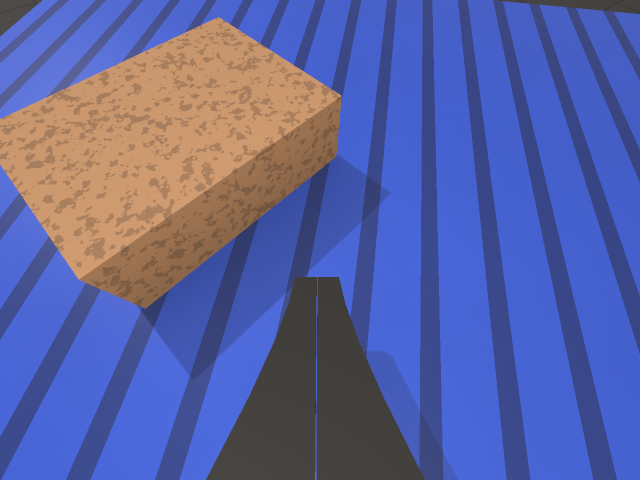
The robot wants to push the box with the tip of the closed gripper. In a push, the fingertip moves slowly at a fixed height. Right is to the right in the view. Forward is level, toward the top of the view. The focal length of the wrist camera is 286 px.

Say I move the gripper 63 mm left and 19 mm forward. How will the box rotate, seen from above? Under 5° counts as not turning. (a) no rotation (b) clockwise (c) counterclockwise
b

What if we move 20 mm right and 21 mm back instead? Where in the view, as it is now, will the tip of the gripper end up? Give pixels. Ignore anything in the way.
[389, 364]

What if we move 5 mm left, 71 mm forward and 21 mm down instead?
[307, 162]
